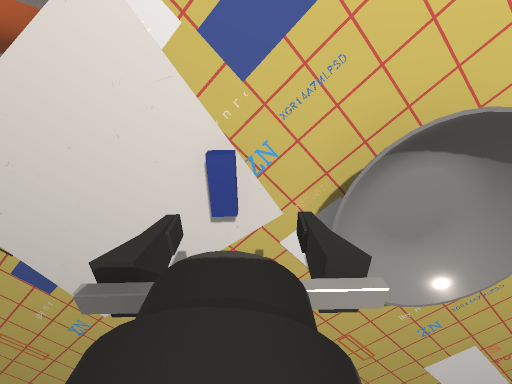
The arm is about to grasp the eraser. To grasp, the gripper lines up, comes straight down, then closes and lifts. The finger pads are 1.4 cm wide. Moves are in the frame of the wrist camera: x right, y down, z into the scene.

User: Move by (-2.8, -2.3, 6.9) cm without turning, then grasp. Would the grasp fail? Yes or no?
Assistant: No

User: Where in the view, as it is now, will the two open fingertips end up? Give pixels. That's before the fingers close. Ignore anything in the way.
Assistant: (175, 187) and (250, 185)

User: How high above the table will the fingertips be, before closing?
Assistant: 0.6 cm
